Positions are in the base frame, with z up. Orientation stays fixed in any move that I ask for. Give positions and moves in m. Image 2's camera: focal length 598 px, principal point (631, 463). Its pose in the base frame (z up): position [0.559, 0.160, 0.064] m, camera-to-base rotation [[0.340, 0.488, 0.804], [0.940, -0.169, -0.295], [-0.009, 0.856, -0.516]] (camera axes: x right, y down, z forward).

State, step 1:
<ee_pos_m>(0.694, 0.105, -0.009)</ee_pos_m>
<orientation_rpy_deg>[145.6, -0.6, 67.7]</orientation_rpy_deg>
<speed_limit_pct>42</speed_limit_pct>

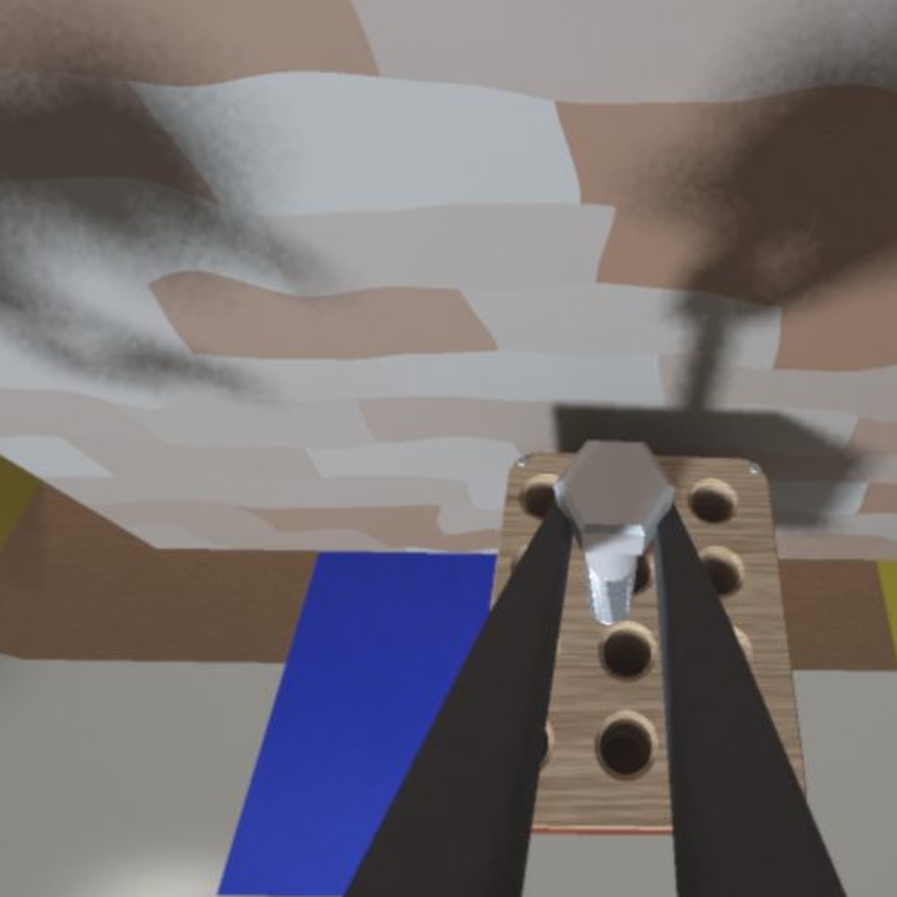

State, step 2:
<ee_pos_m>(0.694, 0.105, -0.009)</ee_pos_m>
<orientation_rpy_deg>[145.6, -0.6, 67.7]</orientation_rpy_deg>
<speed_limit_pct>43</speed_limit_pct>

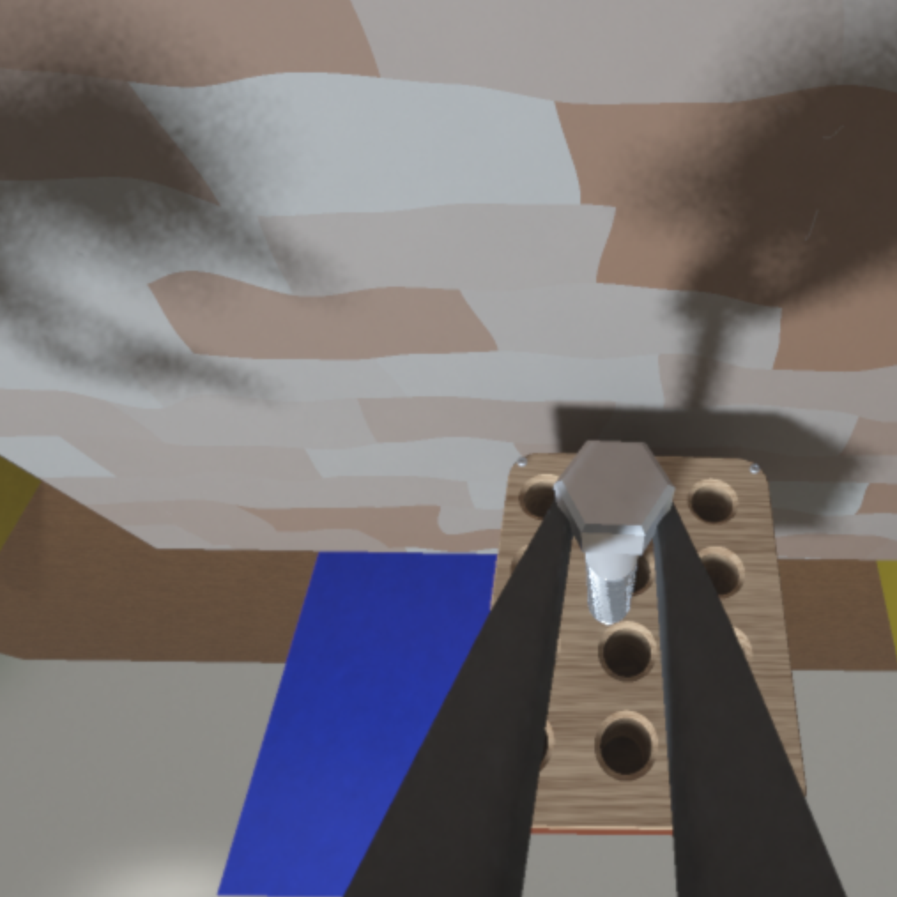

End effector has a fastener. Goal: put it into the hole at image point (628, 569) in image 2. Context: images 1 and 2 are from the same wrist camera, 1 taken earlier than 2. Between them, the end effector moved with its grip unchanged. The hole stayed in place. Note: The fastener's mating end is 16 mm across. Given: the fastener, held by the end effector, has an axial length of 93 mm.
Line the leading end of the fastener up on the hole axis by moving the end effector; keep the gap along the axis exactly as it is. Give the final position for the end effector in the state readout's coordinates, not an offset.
(0.697, 0.111, -0.023)

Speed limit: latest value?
43%
